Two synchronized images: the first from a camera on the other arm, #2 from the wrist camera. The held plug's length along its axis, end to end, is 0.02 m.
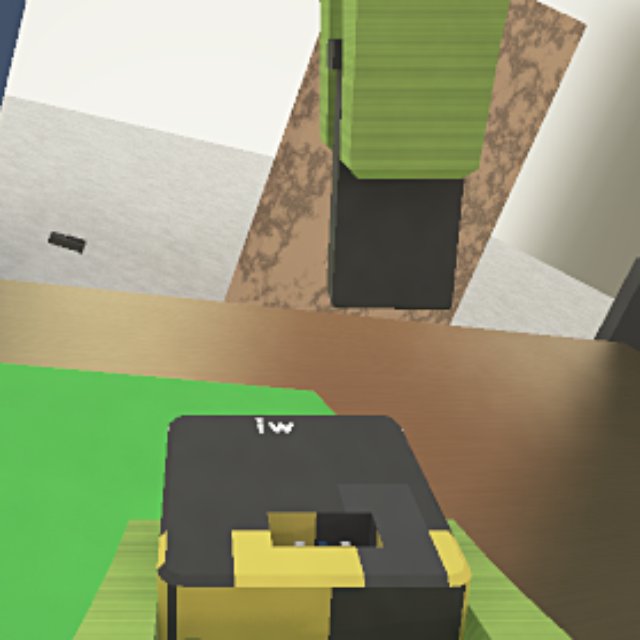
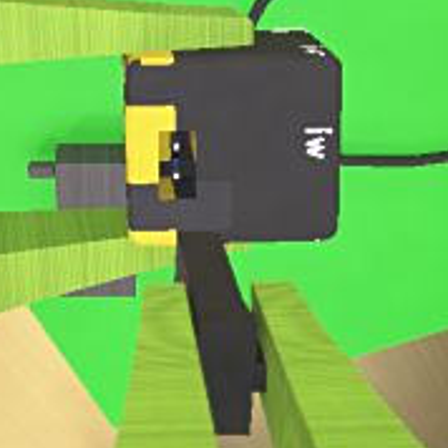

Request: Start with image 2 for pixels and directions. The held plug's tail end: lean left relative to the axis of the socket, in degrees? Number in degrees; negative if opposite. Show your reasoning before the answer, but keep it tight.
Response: Tip at (195, 270)
10 mm back along its center line: (208, 319)
If it were straight, that would be at (206, 319)
The difference has a component of 2.6 px right
At about 10.52 px/mm, that's 2.6 / 10.52 = 0.2 mm
Its tail end leans asin(0.2 / 10) = 1° that way, so its tip points left
Final answer: -1
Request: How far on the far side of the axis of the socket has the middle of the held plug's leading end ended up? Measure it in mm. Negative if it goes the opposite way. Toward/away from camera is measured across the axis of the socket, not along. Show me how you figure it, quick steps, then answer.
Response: Image 2: tip at (195, 270), socket at (177, 165)
Image 1: tip at (386, 300), socket at (323, 529)
Let g be the gap along the axis, d the offset away from image 2's camera, and s the offset to the right in image 2
s ≈ -0.6 mm
In image 2 it looks 11.1 mm out along the axis: 0.36 g + 0.93 d + 0.01 s = 11.1
In image 1 it looks 17.6 mm out along the axis: 0.81 g + 0.21 d + 0.54 s = 17.6
Solving: g = 21.2 mm, d = 3.8 mm
Final answer: +3.8
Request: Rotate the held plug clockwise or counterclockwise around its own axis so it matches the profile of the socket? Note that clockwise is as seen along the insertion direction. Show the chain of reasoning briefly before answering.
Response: Across its tip, its midline runs from (174, 269) to (216, 270)
Matched to the socket, that would run from (174, 271) to (216, 269)
So it's rolled about 4° clockwise
Final answer: Counterclockwise
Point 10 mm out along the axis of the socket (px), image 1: (329, 426)
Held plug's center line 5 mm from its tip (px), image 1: (390, 239)
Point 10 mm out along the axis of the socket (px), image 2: (184, 195)
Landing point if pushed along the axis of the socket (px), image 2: (178, 194)
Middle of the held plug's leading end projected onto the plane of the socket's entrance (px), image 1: (368, 527)
